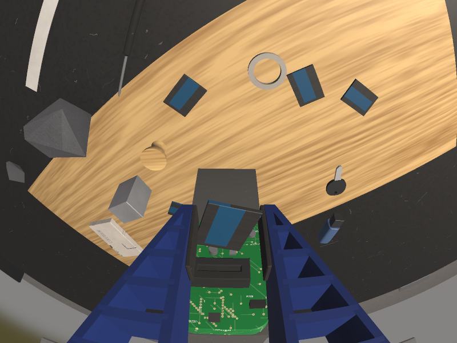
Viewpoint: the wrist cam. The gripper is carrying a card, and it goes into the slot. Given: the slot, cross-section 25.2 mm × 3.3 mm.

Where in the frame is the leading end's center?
[216, 246]
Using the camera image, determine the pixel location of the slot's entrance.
[219, 267]
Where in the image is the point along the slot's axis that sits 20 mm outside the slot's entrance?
[218, 250]
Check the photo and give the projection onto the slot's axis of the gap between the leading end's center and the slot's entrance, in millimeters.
23.0 mm
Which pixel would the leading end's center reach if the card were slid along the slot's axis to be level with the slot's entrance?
[218, 266]
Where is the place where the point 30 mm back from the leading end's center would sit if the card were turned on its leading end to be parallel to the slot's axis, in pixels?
[214, 208]
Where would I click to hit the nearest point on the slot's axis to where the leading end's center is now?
[218, 247]
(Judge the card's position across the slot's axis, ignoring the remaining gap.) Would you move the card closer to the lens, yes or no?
Yes
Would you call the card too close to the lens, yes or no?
No
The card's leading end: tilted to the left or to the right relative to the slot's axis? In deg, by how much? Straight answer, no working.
left, 17°
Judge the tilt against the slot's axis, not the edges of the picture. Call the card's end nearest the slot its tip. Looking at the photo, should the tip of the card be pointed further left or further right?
It should be pointed further right.
